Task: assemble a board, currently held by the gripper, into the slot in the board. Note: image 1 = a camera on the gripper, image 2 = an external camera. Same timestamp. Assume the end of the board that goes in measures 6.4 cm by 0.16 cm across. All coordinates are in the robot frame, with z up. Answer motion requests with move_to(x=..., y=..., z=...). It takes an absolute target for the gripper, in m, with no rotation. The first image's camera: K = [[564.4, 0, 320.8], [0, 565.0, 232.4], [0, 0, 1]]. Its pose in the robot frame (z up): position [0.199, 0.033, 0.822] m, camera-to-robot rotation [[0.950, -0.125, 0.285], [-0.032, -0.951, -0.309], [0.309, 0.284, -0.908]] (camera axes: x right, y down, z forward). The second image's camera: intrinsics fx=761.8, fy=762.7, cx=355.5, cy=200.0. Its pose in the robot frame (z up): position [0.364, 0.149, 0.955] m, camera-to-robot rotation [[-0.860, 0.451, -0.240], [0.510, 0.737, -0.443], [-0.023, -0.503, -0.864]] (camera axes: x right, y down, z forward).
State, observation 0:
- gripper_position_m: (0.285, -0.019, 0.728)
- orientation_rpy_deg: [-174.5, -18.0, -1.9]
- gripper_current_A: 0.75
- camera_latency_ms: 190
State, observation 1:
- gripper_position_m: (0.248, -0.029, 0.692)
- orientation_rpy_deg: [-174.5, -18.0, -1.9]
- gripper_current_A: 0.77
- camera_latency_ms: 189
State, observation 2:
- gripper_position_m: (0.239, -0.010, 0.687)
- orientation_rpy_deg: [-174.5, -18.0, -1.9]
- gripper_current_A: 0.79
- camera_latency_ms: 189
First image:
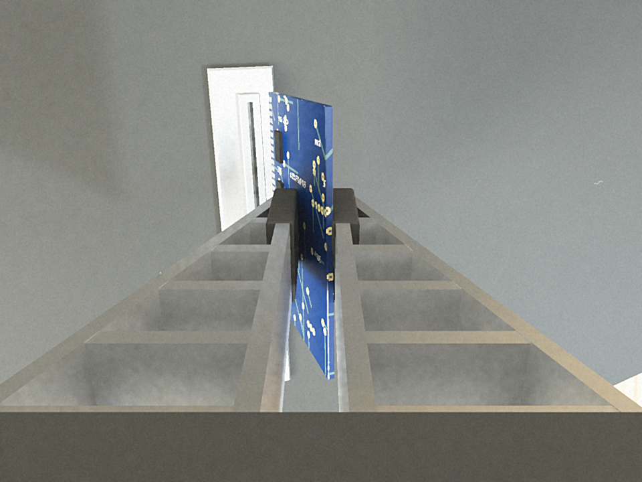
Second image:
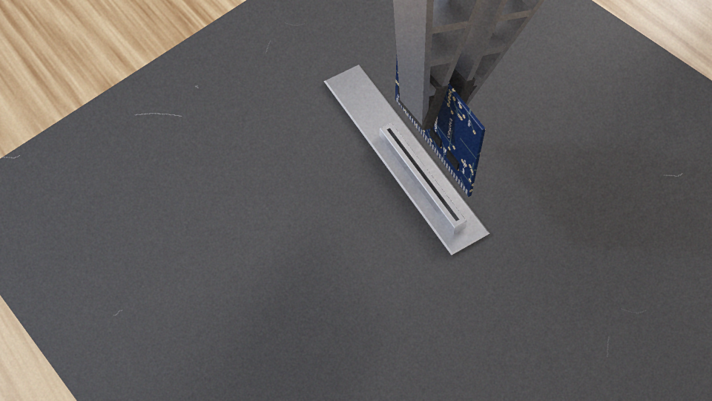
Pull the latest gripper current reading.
0.79 A
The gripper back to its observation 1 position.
move_to(x=0.248, y=-0.029, z=0.692)
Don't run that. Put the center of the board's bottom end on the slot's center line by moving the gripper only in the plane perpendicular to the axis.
move_to(x=0.239, y=-0.015, z=0.687)
